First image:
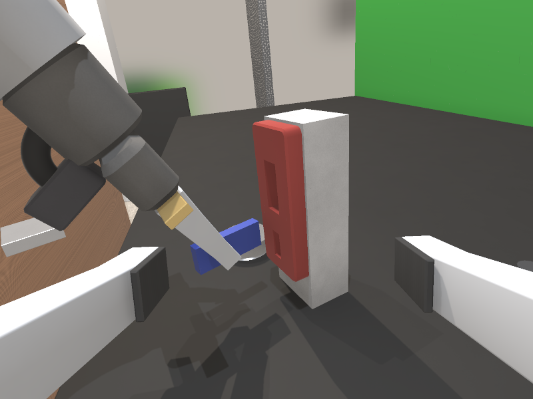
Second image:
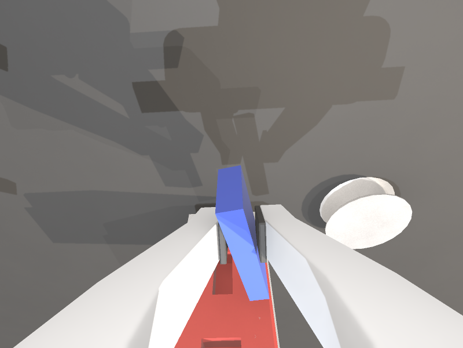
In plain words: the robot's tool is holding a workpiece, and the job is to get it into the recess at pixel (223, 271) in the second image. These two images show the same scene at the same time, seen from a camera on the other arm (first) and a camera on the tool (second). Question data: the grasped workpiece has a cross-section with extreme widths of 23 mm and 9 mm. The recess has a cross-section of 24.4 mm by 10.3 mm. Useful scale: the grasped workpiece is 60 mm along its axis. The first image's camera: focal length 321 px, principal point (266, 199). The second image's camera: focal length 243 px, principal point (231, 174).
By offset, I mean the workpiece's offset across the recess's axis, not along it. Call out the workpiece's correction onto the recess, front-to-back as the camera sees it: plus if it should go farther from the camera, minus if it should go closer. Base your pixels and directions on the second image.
+8.6 mm

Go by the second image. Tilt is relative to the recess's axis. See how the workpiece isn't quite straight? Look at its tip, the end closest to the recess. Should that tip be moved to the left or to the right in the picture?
Left

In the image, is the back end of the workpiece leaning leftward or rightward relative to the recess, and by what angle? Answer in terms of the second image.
Leftward, 10.0°

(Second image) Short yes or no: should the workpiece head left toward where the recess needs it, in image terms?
Yes
